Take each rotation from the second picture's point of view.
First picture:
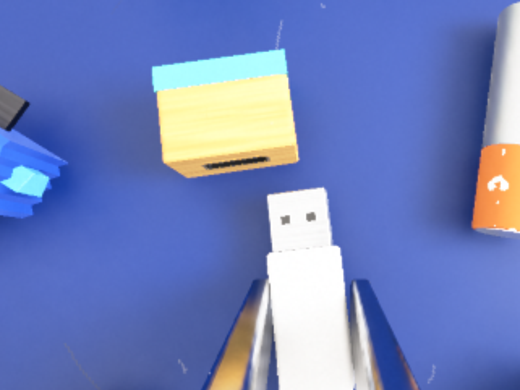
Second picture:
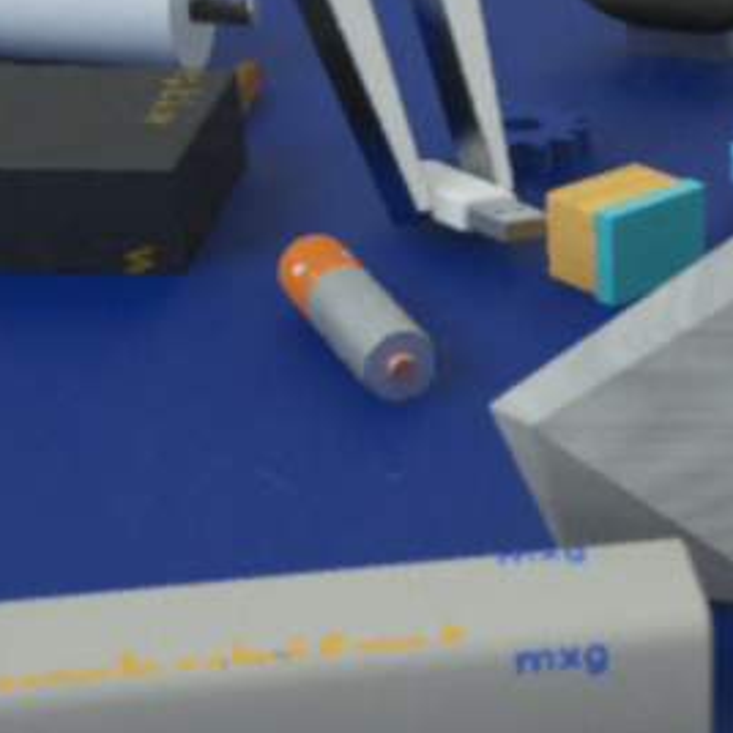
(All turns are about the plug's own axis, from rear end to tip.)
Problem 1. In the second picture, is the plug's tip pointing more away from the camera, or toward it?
Toward

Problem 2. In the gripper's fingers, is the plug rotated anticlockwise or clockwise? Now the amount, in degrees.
9 degrees clockwise
